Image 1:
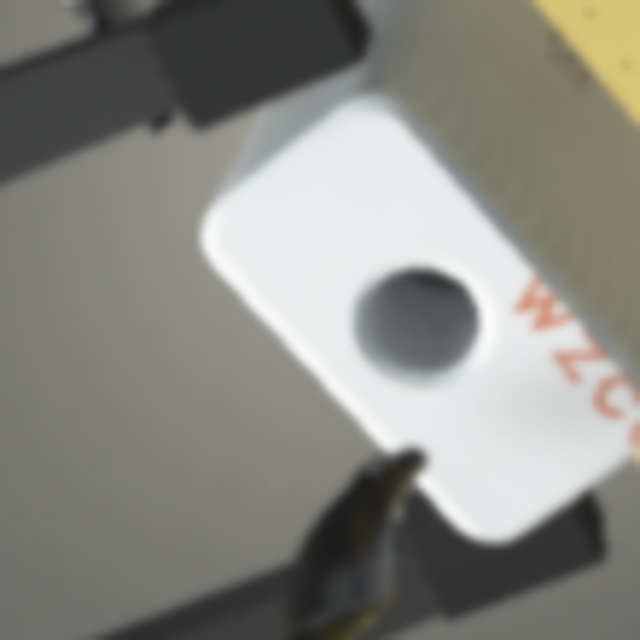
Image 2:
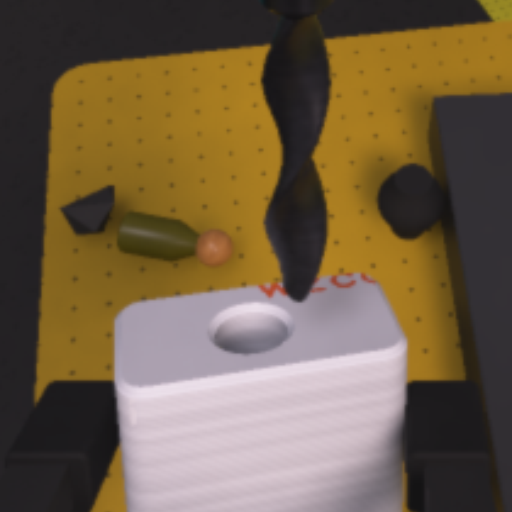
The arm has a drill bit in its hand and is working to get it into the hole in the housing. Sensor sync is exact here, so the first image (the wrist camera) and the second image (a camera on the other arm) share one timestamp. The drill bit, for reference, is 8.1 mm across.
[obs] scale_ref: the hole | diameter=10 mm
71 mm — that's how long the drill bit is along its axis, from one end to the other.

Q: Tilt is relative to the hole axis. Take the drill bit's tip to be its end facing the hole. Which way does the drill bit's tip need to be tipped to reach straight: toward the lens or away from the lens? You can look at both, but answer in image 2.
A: Toward the lens, by 7.7°.
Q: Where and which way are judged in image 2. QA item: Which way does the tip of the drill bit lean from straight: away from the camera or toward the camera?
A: The tip leans 7.7° away from the camera.
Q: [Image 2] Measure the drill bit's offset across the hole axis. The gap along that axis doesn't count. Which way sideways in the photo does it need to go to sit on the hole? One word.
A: left
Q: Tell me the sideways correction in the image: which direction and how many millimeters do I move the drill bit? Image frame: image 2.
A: Left, 6 mm
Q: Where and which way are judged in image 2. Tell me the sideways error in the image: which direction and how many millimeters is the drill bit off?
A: Right, 6 mm
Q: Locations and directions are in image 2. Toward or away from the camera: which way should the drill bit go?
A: Away from the camera
